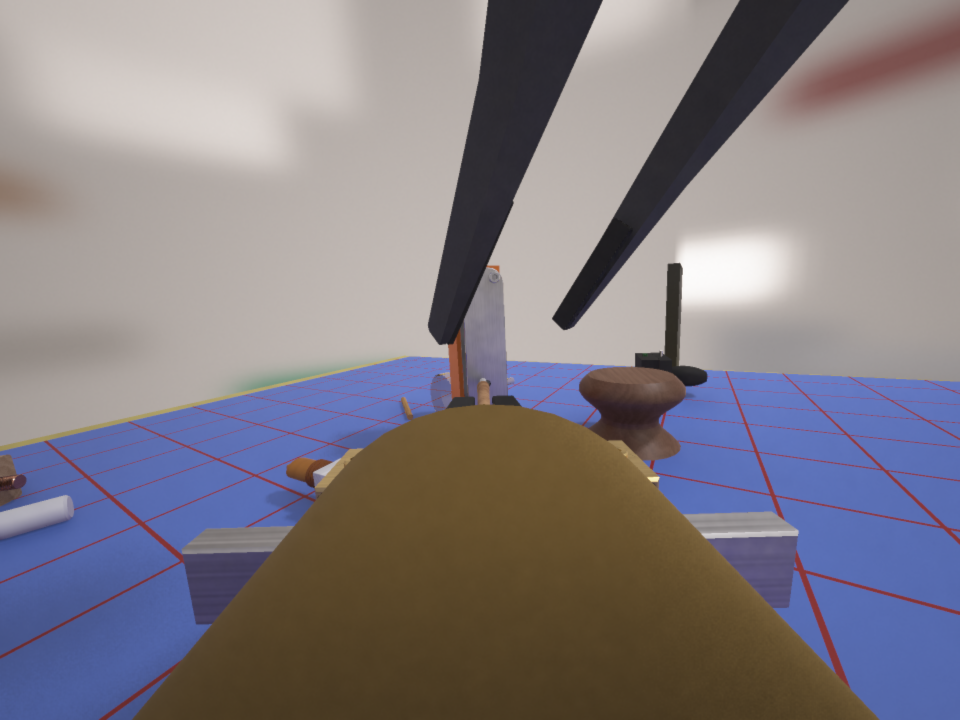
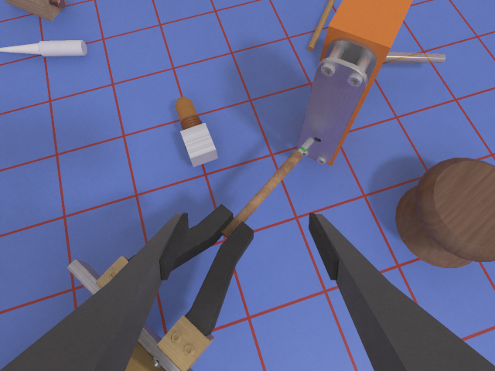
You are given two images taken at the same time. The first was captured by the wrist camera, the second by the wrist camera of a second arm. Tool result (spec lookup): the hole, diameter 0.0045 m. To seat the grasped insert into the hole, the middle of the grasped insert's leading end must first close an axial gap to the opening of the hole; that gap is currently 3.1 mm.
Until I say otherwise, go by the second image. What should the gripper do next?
Tilt the grasped insert's rear end 13° to the right, pivoting on its tip. Shift the grasped insert 3.3 mm to the right and 2.1 mm away from the viewer. Then slide it straight in.
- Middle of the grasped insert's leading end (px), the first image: (482, 381)
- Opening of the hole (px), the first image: (487, 383)
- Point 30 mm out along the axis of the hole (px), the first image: (502, 396)
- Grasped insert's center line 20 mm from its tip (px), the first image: (483, 390)
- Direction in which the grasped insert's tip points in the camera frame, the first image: [0.00, -0.16, 0.99]
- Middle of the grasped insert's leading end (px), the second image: (311, 139)
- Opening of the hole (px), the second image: (317, 139)
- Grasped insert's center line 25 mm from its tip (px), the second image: (285, 168)
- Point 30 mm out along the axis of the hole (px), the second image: (297, 180)
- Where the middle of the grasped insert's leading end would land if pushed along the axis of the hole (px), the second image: (313, 135)
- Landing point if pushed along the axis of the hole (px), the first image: (481, 380)

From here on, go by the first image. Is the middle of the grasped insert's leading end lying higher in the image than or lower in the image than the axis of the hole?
Higher

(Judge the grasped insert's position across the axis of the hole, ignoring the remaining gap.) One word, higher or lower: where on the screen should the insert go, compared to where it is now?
lower
